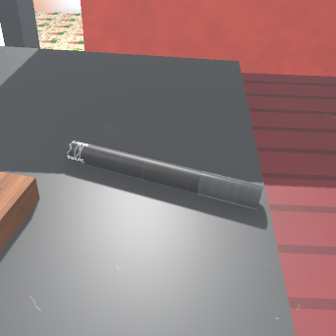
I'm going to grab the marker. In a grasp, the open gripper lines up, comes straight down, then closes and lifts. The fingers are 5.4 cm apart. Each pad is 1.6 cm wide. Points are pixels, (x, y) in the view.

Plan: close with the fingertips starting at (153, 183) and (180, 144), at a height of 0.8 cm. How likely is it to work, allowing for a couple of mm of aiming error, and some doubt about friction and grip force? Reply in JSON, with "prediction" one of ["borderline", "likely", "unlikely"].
{"prediction": "likely"}
